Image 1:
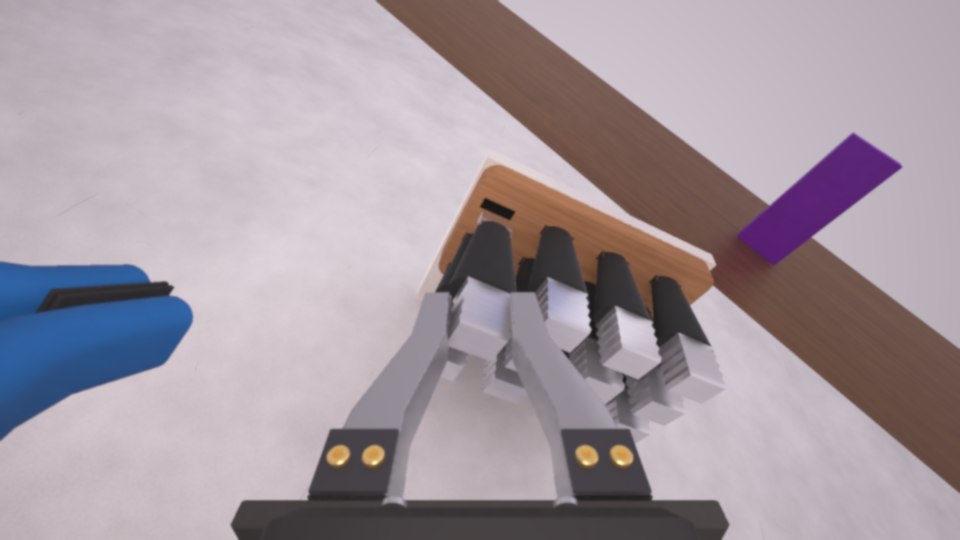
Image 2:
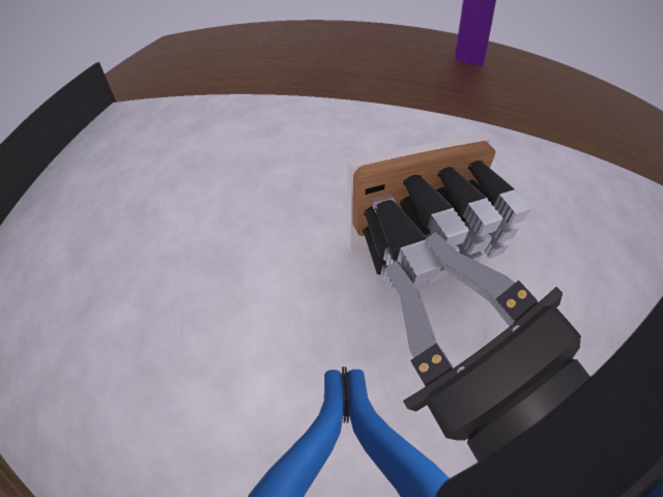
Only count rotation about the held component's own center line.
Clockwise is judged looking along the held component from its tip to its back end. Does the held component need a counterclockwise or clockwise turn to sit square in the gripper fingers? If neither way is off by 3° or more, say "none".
Clockwise

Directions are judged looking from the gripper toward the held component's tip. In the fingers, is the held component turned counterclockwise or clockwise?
Clockwise

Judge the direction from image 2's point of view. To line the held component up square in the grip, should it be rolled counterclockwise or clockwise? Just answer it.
Counterclockwise

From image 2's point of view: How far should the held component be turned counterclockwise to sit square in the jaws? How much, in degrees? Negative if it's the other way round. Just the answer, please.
24
